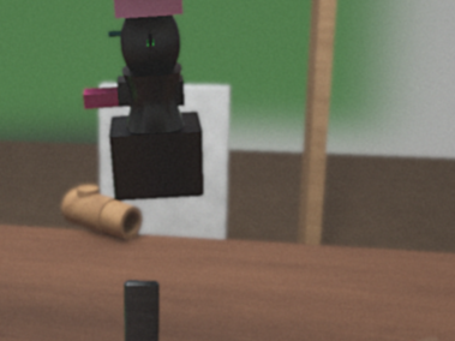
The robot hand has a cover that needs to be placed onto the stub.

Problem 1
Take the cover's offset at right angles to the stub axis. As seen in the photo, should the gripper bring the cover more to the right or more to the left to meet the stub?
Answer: It should bring it more to the left.
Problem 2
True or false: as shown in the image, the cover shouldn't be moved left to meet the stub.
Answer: False
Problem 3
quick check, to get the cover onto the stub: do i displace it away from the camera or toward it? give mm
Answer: away from the camera, 2 mm
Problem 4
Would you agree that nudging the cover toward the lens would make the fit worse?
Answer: Yes
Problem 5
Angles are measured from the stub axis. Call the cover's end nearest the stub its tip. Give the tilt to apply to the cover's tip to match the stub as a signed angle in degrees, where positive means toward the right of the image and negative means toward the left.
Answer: -3.3°
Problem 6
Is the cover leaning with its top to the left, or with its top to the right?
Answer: Top to the left
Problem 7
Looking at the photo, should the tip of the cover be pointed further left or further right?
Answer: It should be pointed further left.
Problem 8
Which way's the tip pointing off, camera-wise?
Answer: Away from the camera.
